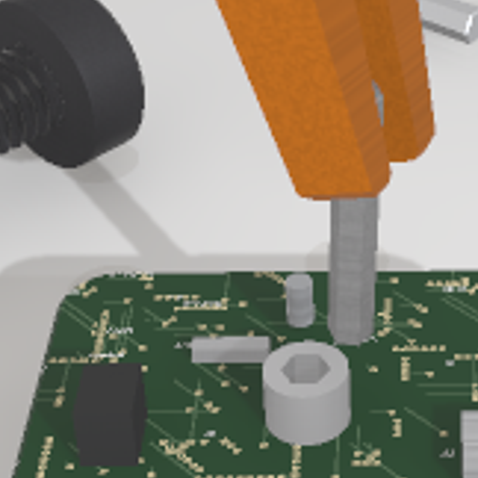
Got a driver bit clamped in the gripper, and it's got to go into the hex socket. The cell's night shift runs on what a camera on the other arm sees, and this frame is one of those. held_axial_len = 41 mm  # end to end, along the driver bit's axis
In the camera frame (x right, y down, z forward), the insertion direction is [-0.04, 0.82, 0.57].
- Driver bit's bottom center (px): (350, 331)
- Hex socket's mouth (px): (305, 368)
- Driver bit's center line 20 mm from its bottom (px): (354, 222)
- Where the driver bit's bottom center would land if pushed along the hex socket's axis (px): (350, 337)

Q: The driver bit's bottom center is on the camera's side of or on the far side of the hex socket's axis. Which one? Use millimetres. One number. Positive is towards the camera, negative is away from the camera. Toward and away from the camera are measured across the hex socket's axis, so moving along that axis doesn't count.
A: -5.8

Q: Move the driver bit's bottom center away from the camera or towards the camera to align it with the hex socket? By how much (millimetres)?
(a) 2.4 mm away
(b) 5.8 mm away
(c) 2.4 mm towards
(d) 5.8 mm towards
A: d

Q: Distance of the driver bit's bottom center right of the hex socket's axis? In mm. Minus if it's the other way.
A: 5.9

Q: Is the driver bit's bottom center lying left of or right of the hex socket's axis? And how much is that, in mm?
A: Right, 5.9 mm

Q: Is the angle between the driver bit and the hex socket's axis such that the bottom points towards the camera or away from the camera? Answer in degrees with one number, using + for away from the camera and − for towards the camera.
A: 9

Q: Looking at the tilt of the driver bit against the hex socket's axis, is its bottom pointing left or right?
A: Left

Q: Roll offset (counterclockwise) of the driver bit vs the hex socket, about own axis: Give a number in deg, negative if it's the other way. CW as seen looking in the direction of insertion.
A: -8
